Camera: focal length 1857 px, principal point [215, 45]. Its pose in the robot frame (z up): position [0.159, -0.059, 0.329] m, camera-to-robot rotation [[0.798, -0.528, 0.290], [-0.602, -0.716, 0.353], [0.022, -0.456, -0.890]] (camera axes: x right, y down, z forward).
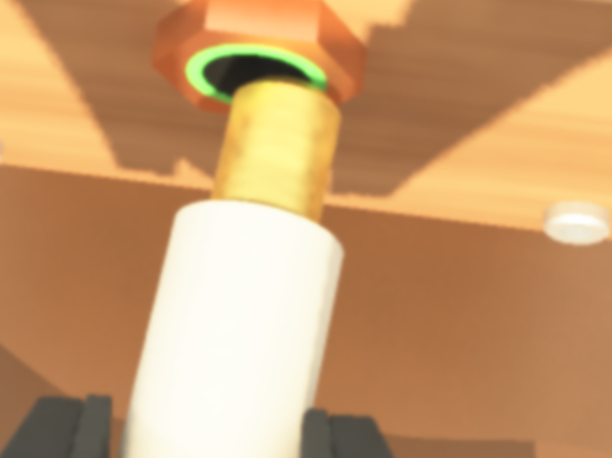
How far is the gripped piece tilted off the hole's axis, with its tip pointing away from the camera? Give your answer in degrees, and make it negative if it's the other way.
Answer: 0
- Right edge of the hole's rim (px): [312, 85]
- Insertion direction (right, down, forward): [0.12, -0.88, 0.46]
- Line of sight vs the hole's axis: 64°
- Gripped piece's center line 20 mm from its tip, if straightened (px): [265, 305]

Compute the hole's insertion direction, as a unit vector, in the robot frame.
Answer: [0.70, 0.72, 0.00]

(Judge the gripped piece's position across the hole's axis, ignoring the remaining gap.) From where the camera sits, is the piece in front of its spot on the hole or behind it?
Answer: behind
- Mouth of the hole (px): [256, 78]
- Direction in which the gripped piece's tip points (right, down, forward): [0.21, -0.87, 0.44]
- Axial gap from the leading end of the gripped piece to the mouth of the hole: 0 mm
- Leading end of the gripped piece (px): [290, 94]

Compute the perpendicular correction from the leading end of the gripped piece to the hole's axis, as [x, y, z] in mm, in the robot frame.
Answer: [-2.3, 2.2, 1.5]

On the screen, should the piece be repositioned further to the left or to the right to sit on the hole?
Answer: It should be repositioned further to the left.

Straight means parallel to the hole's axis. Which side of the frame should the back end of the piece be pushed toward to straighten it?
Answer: Right
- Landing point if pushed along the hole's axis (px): [290, 89]
